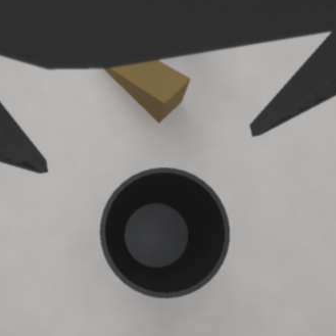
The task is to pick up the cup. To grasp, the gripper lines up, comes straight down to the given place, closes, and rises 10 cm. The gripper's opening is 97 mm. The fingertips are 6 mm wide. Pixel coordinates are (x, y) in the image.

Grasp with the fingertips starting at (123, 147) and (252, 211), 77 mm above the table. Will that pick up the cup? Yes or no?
No
